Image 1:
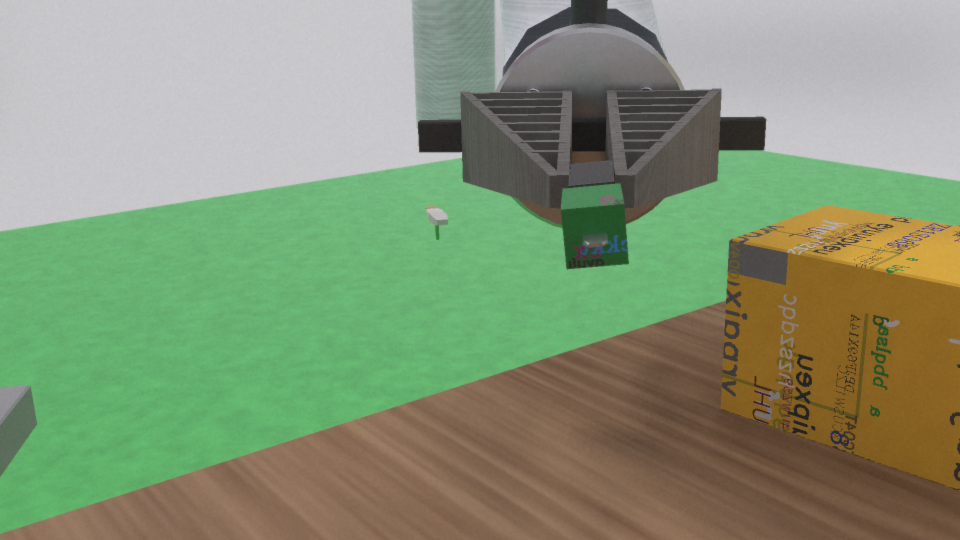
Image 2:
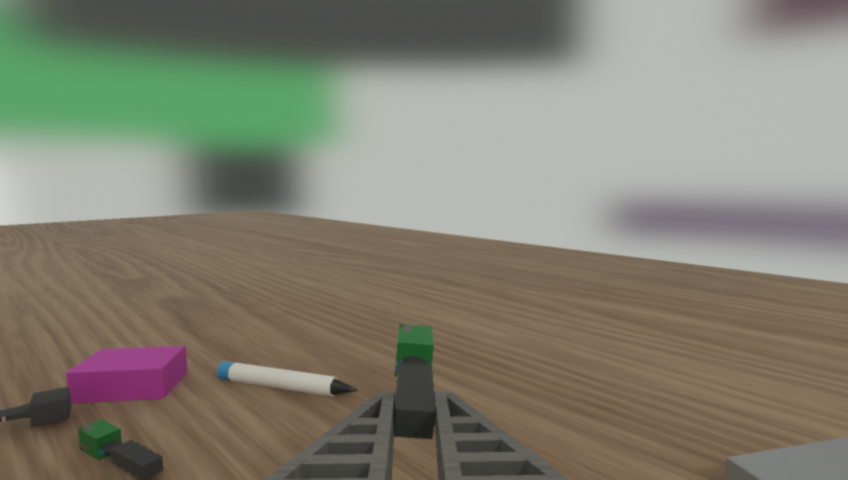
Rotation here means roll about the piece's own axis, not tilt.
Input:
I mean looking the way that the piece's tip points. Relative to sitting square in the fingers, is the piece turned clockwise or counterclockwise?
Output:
clockwise
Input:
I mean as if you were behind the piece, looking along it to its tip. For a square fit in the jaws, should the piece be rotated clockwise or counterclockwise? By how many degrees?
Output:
counterclockwise, 5°
